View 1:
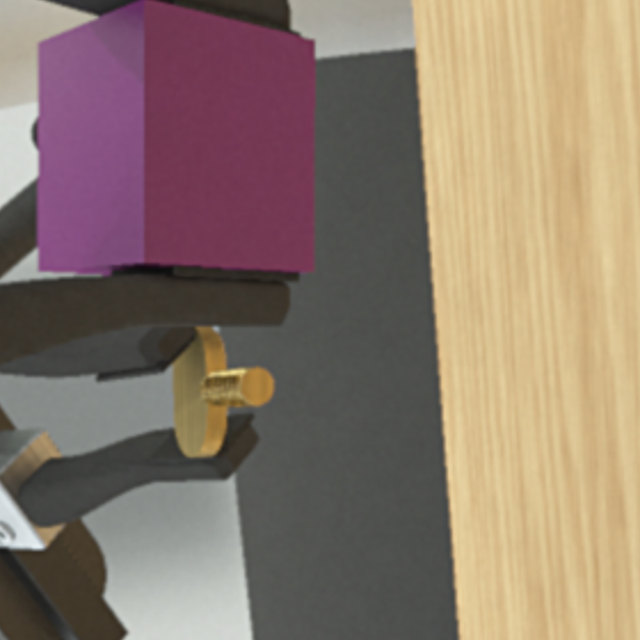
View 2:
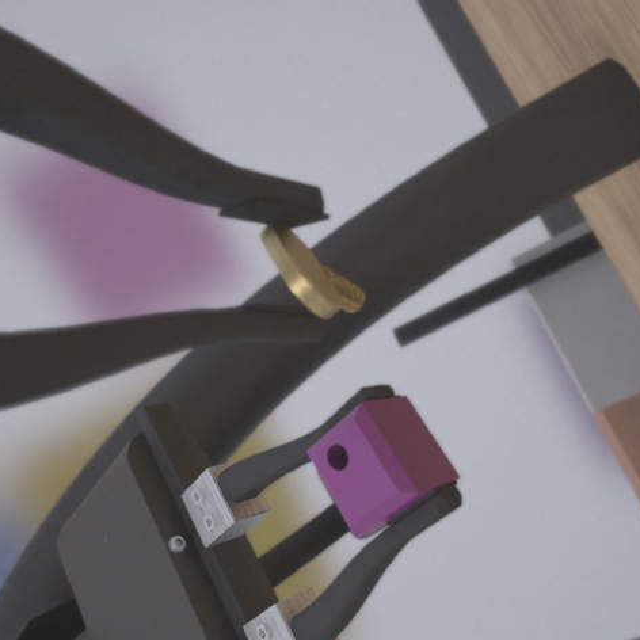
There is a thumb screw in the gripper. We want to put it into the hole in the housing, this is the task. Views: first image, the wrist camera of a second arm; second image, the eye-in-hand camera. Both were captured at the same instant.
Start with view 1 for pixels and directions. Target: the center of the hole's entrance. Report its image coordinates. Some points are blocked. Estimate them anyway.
(100, 213)
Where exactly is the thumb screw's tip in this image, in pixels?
(257, 386)
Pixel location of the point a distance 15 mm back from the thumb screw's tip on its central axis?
(211, 389)
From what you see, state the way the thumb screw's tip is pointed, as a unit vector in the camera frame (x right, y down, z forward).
[0.40, -0.07, -0.91]
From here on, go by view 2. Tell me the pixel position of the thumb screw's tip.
(353, 299)
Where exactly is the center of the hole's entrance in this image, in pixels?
(337, 457)
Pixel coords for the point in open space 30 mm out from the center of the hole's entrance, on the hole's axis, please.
(235, 483)
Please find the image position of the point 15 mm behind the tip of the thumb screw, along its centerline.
(315, 276)
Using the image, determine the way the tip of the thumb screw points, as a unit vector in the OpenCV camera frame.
[0.52, 0.17, 0.84]
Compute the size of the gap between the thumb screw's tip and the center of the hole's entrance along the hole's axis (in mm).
9
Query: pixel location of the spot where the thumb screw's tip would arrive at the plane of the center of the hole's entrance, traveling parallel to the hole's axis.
(380, 300)
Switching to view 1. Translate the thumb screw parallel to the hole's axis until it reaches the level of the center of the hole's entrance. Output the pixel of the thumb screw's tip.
(306, 389)
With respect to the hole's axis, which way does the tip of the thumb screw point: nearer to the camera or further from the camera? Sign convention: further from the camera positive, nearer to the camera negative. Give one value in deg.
-16
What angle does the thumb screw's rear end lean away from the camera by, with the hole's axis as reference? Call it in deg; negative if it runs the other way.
16
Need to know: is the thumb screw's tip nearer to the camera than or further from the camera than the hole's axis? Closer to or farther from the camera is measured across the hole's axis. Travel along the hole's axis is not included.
further
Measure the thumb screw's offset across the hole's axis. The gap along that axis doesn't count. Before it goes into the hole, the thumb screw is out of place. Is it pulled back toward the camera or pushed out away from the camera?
Pushed out
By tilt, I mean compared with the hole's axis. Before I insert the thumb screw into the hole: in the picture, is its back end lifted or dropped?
Dropped
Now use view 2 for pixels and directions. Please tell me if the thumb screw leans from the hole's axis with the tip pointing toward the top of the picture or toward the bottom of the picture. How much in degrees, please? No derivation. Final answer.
12 degrees down
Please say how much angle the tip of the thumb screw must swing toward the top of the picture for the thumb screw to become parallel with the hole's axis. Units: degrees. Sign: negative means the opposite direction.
12
